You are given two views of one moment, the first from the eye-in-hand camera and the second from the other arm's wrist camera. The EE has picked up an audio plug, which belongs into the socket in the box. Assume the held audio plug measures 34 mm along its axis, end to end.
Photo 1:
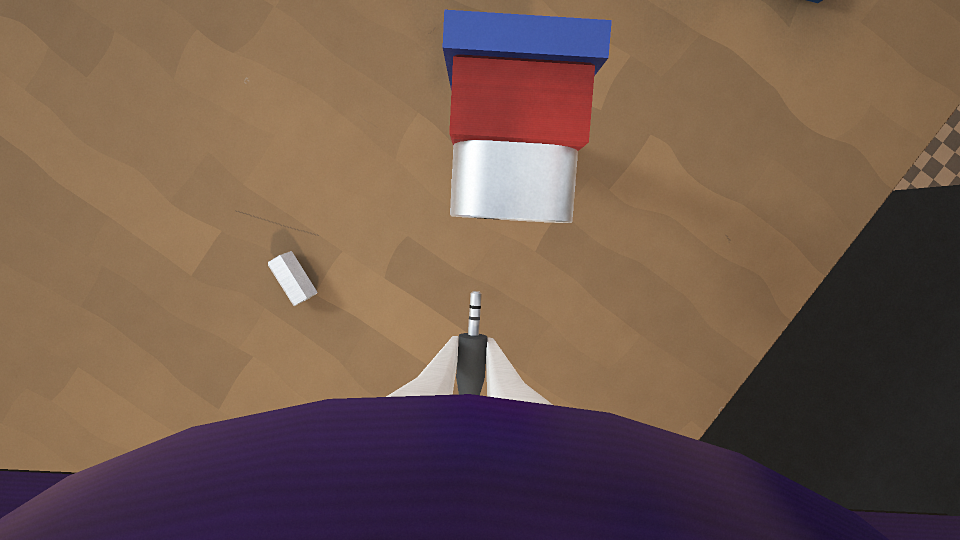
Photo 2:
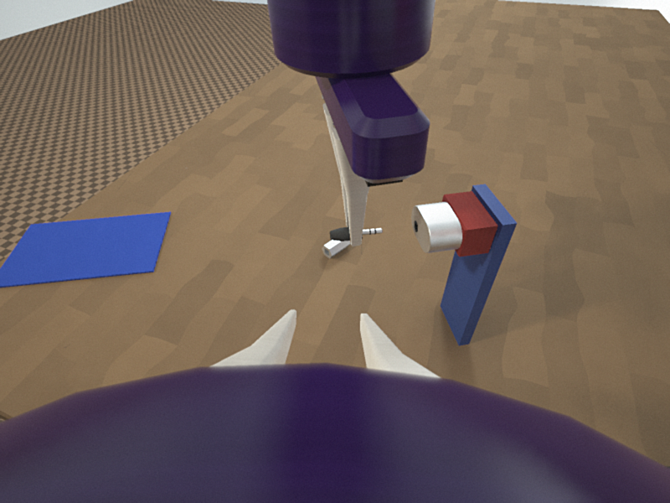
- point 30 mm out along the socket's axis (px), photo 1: (480, 315)
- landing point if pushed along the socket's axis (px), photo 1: (480, 218)
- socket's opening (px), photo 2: (416, 226)
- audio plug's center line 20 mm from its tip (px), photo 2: (352, 233)
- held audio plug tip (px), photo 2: (381, 230)
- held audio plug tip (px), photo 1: (476, 291)
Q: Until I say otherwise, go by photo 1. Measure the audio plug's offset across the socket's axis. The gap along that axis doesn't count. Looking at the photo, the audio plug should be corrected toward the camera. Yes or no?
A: Yes
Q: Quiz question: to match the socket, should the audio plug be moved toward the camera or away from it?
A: Toward it
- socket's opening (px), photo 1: (486, 218)
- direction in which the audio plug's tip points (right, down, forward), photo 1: [0.07, -1.00, -0.06]
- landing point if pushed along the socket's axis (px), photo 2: (414, 226)
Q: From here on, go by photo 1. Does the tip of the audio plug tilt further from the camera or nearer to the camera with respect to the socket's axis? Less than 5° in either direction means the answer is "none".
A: none
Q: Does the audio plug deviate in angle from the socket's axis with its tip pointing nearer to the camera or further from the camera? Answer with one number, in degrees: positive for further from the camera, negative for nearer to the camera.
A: 2
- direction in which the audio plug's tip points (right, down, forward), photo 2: [0.99, -0.10, 0.13]
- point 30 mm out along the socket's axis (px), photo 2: (371, 232)
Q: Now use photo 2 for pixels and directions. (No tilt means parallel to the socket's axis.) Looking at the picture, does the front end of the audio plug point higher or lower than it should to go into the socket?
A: lower
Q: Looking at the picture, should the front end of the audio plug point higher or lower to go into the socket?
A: higher
